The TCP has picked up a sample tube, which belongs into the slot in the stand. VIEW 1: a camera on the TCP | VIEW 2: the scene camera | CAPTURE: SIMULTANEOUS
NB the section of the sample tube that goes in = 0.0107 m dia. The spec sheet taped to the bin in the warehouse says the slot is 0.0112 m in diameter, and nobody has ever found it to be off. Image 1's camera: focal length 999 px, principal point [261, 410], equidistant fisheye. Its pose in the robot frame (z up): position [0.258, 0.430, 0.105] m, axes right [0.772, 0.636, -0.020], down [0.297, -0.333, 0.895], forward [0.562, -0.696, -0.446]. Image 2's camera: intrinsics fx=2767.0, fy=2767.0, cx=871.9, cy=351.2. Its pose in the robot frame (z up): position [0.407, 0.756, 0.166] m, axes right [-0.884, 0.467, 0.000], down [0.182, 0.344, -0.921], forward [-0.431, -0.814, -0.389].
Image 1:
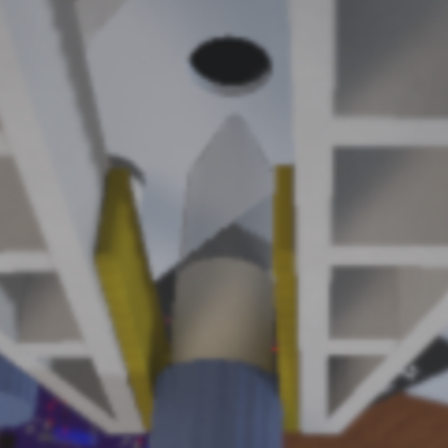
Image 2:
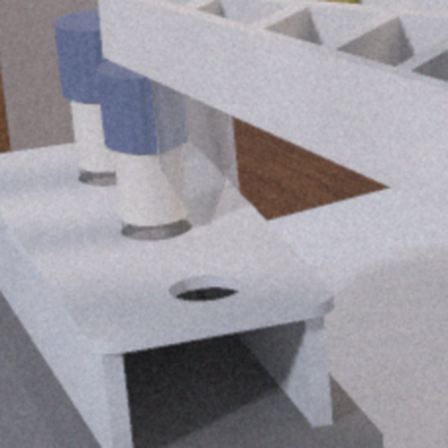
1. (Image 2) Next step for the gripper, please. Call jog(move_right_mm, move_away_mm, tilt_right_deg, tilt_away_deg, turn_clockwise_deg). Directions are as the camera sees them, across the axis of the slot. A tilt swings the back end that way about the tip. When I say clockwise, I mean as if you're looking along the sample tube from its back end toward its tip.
jog(-0.4, 1.9, 0, -1, 0)
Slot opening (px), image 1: [229, 67]
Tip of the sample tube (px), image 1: [236, 121]
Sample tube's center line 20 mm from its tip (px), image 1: [227, 254]
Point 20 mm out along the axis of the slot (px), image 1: [223, 183]
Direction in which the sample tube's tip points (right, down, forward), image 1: [0.04, -0.90, 0.43]
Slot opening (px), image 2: [205, 288]
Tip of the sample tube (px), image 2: [202, 223]
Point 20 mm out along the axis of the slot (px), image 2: [193, 165]
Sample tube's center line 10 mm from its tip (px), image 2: [195, 160]
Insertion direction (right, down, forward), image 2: [0.00, 0.92, 0.39]
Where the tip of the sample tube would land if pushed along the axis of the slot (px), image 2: [209, 292]
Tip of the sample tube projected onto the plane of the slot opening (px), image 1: [239, 59]
